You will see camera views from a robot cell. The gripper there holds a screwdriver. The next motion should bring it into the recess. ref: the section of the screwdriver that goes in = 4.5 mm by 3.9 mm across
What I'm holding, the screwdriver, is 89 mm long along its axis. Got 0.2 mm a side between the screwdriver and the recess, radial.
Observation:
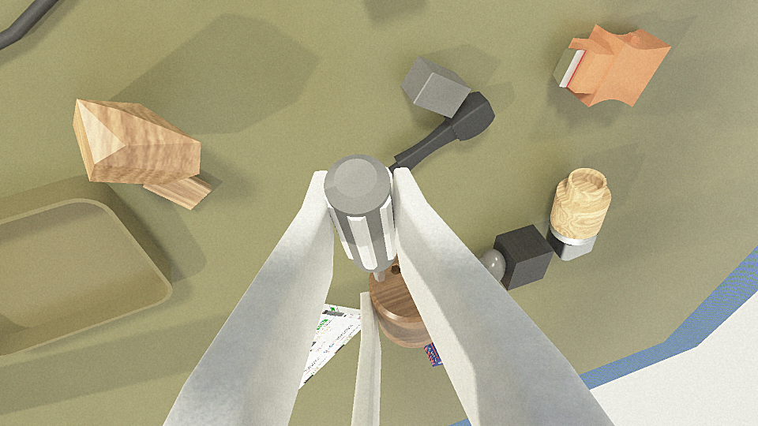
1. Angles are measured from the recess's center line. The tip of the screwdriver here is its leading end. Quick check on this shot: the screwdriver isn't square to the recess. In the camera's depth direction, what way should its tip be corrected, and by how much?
Toward the camera, 6°
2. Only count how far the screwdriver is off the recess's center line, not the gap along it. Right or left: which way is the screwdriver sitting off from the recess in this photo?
left
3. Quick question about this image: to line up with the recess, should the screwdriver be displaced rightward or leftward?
It should be displaced rightward.
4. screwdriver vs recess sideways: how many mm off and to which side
7 mm, left
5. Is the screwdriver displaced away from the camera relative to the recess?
No
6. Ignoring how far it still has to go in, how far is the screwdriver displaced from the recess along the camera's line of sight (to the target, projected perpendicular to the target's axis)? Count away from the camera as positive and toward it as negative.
-4 mm
